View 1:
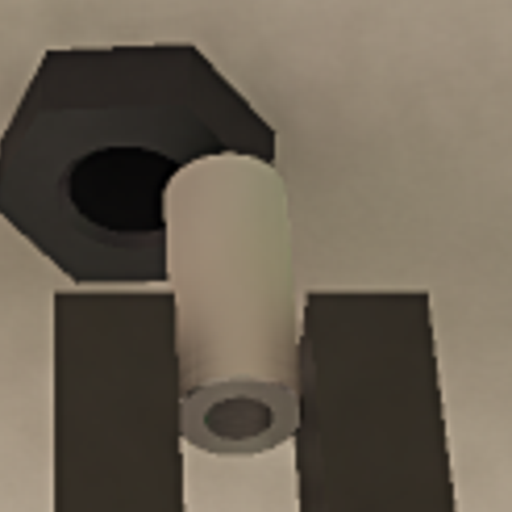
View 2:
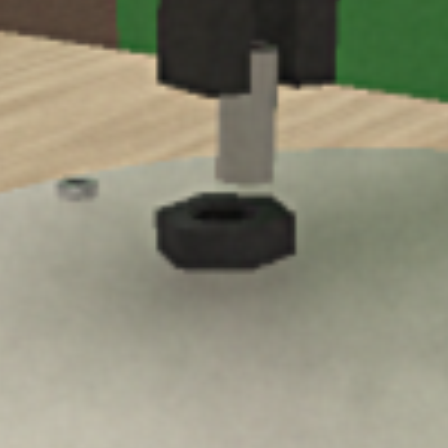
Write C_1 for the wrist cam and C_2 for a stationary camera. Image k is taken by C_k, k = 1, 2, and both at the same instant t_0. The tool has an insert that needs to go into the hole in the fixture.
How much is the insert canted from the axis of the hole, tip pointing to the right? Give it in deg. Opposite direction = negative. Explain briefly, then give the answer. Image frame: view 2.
Tip at (244, 178)
10 mm back along its center line: (247, 98)
If it were straight, that would be at (241, 99)
The difference has a component of 6.7 px to the right
At about 8.23 px/mm, that's 6.7 / 8.23 = 0.8 mm
Its rear end leans asin(0.8 / 10) = 5° that way, so its tip points to the left
So: -5
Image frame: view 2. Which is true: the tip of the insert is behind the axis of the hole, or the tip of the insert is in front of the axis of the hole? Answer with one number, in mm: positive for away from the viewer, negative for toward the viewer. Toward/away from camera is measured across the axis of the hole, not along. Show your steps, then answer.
View 2: tip at (244, 178), hole at (224, 211)
View 1: tip at (225, 197), hole at (128, 198)
Let g be the gap along the axis, d the offset away from view 2's camera, and s the offset to the right in view 2
s ≈ 2.6 mm
In view 2 it looks 3.9 mm out along the axis: 0.96 g + 0.29 d = 3.9
In view 1 it looks -0.7 mm out along the axis: 0.72 g - 0.56 d + 0.4 s = -0.7
Solving: g = 2.3 mm, d = 6.0 mm
So: +6.0
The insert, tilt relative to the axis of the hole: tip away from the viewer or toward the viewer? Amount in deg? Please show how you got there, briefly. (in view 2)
If it were straight, the insert would be seen about 74° from end-on
It's seen about 77° from end-on
Its rear end leans 77 - 74 = 3° away from the viewer, so its tip points toward the viewer
So: toward, 3 deg
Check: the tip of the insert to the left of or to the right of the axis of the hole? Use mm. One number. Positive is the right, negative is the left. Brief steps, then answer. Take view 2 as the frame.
Tip at (244, 178), hole at (224, 211)
Gap along the axis ≈ 2.3 mm
Pushed straight in, it lands at (245, 196)
Its miss has a component of 21.4 px to the right
Scale that way ≈ 8.2 px/mm
Offset = 21.4 / 8.2 = 2.6 mm
So: +2.6
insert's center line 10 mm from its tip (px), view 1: (233, 328)
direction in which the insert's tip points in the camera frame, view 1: [0.00, -0.80, 0.60]
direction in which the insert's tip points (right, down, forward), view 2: [-0.07, 0.94, 0.32]
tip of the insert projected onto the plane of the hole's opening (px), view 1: (227, 169)
